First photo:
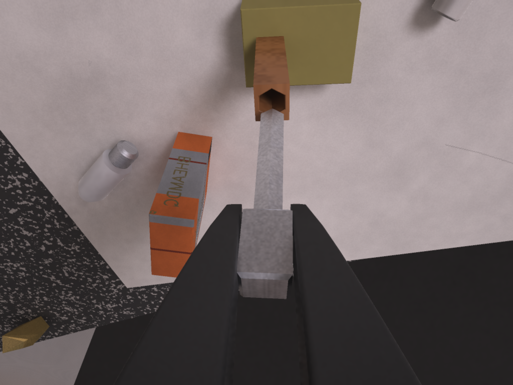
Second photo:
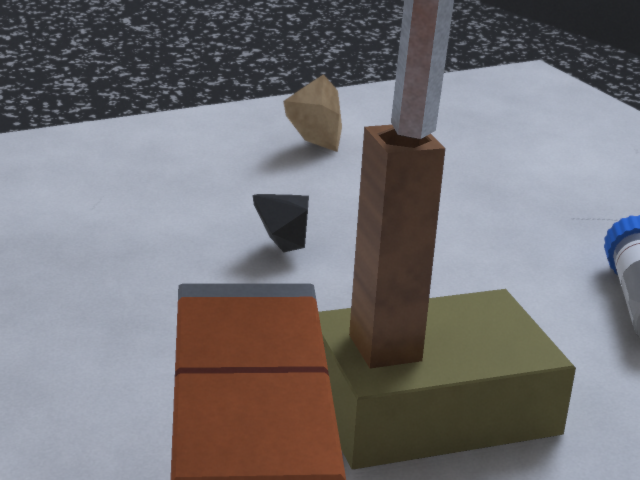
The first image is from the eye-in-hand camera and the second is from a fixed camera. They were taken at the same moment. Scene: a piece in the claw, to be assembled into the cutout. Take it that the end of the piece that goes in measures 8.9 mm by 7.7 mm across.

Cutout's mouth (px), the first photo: (271, 103)
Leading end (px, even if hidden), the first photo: (272, 118)
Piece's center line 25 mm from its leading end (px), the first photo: (269, 172)
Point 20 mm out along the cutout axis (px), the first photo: (272, 134)
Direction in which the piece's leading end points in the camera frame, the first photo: [0.06, -0.78, 0.63]
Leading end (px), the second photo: (412, 128)
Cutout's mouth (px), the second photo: (404, 137)
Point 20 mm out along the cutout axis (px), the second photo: (413, 39)
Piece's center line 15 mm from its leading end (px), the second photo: (421, 60)
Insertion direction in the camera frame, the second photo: [-0.05, 0.88, 0.47]
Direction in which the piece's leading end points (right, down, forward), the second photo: [-0.06, 0.78, 0.62]
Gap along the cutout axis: 3.4 mm
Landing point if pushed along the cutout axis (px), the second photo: (411, 144)
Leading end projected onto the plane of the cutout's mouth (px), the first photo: (272, 113)
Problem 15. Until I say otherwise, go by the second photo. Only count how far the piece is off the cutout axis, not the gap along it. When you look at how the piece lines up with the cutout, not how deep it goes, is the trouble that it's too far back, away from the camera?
No
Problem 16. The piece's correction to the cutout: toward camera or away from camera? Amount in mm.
Away from camera, 3.5 mm.
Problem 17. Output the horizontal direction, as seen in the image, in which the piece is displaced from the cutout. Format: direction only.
right
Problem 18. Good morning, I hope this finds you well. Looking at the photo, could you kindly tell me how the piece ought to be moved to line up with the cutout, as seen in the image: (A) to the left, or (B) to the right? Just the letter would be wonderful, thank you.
A
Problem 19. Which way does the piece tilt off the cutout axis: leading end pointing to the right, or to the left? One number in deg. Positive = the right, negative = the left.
-1
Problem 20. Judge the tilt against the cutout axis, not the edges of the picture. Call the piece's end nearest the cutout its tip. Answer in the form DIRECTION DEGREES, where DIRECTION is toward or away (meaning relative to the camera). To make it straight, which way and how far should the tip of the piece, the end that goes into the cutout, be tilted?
toward 10
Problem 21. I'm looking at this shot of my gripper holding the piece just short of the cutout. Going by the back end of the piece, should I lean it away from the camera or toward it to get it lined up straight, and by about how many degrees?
Away from the camera, 10°
